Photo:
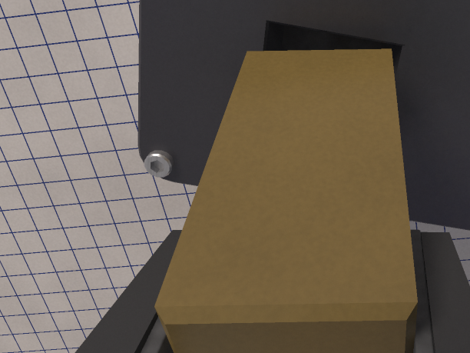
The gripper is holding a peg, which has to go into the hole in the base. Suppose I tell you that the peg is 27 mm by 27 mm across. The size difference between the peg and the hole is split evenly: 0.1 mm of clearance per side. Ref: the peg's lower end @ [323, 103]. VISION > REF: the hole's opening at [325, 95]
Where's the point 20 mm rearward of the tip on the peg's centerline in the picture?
[316, 175]

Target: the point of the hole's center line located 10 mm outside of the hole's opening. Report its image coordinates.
[320, 117]

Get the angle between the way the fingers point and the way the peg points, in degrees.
11.6

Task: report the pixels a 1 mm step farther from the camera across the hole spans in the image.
4.3

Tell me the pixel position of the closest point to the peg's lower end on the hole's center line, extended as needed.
[324, 103]

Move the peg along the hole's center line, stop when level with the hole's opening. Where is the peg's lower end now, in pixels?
[325, 95]

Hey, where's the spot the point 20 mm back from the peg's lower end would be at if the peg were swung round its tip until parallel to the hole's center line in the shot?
[311, 156]

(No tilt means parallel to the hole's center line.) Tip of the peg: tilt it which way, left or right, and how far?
4.7° to the right

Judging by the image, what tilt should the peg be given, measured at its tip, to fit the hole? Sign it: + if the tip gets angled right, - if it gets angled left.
4.7°

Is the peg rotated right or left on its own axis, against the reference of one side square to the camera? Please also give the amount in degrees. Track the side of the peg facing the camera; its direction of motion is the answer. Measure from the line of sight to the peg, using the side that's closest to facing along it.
7.8° left

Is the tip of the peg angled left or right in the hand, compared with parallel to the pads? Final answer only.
Left

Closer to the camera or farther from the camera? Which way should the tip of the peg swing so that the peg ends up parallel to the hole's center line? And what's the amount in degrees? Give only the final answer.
10.6° farther

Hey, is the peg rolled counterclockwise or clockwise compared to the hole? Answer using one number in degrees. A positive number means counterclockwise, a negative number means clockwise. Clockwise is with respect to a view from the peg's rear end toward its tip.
+10.8

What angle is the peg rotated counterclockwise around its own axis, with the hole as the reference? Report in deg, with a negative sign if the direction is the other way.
+10.8
